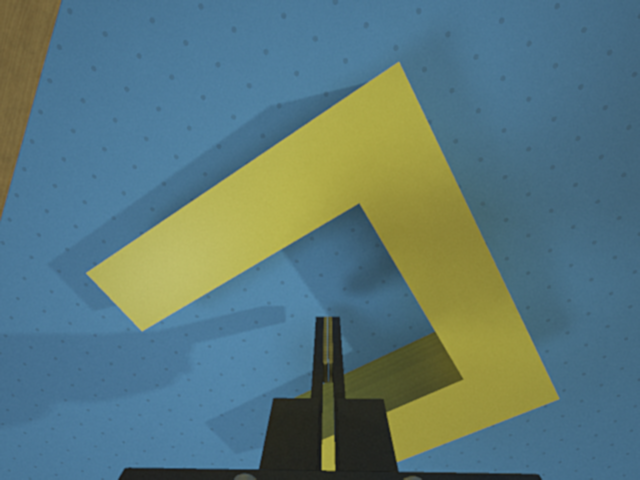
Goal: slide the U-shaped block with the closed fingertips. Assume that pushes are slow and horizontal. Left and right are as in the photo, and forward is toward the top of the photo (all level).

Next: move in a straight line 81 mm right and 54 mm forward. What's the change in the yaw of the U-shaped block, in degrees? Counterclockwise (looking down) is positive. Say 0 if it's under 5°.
0
